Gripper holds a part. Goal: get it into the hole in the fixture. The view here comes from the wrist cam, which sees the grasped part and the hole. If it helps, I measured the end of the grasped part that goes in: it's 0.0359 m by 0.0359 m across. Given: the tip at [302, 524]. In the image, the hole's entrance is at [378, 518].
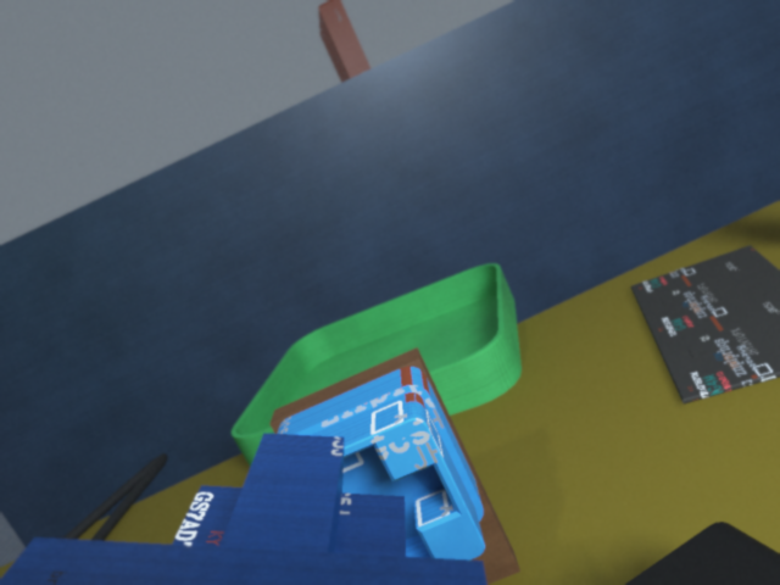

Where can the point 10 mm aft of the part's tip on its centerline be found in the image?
[294, 562]

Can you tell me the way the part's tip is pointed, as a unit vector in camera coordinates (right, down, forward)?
[0.01, -0.29, 0.96]

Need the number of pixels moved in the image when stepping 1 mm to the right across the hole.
4.0

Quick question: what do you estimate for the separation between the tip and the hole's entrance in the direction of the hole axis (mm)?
39.8

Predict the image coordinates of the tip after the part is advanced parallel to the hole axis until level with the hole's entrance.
[321, 425]

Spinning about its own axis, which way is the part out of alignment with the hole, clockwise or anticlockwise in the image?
It's out clockwise.

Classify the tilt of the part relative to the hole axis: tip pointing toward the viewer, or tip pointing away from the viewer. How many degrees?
2° toward

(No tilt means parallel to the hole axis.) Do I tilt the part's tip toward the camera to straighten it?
No.

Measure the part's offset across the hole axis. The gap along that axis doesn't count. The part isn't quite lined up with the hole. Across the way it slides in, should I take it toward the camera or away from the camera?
away

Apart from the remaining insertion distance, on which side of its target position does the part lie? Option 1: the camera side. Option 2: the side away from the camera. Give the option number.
1

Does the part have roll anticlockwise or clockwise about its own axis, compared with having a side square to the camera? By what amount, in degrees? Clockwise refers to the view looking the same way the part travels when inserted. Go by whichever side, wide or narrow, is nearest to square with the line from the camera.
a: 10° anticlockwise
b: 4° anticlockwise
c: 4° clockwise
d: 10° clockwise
a

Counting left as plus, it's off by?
15.7 mm

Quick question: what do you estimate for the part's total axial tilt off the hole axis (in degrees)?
3
